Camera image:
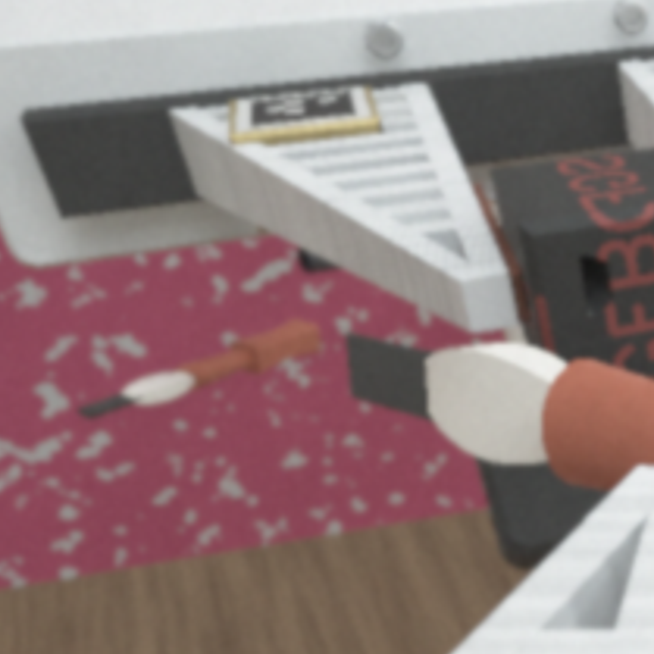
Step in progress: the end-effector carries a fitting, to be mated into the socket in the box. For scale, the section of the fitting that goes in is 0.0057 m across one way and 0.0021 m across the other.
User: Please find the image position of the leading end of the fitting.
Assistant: (359, 363)

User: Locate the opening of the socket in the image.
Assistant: (597, 284)

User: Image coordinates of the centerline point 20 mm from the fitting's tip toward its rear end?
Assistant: (495, 399)

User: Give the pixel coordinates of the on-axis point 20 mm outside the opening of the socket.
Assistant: (649, 370)

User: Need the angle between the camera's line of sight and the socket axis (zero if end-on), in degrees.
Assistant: 24

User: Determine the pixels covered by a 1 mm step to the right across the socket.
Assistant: 10.5

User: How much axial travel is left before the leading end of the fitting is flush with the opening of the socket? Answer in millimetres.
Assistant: 6.5 mm

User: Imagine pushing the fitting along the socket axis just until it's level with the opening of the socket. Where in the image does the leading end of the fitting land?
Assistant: (353, 333)

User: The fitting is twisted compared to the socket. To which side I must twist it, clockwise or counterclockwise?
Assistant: Counterclockwise

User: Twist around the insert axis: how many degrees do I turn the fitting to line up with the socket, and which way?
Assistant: 14°, counterclockwise

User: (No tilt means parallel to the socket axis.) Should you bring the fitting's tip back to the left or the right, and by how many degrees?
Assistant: The right, 29°

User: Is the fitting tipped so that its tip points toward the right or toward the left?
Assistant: Its tip points toward the left.

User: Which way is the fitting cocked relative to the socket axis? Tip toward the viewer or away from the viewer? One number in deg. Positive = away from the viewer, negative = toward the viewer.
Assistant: 5

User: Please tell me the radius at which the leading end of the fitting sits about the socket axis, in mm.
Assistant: 22.1
